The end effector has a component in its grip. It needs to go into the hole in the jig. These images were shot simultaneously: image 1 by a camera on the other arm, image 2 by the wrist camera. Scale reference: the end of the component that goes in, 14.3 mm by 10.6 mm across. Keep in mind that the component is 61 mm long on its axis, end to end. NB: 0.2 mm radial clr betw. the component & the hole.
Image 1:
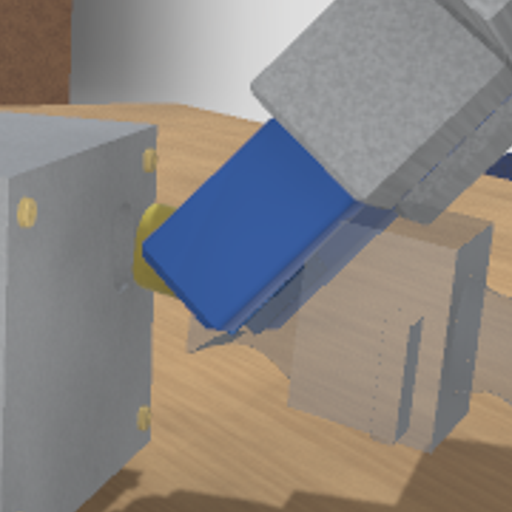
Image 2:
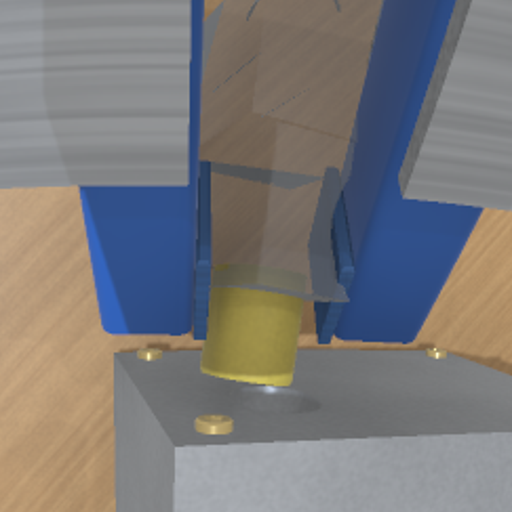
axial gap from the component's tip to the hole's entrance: 0.28 cm
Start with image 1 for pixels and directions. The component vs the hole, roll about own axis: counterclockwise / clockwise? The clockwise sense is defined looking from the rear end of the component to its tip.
counterclockwise
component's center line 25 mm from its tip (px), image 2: (270, 189)
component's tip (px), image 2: (244, 378)
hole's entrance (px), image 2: (275, 398)
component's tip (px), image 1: (148, 244)
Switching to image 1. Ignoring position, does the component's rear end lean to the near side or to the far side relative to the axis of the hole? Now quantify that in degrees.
7 degrees to the near side
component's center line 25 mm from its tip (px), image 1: (294, 286)
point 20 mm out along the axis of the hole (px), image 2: (282, 246)
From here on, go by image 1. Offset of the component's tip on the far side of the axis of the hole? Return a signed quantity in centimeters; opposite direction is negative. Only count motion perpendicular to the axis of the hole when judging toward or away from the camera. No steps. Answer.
0.42
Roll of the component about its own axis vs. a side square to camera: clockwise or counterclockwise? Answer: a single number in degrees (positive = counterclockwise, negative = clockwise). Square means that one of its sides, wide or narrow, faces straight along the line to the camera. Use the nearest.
19
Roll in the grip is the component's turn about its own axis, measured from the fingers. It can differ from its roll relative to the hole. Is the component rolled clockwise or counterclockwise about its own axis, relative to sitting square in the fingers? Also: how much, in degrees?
17 degrees counterclockwise
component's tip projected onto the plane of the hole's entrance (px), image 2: (243, 399)
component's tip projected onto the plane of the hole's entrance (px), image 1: (131, 242)
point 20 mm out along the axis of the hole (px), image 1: (246, 261)
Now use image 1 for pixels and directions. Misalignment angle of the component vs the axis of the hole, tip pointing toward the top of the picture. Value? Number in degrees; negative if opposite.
9
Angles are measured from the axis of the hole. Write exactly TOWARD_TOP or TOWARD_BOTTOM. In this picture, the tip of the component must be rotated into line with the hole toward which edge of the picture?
TOWARD_BOTTOM
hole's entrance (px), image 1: (123, 247)
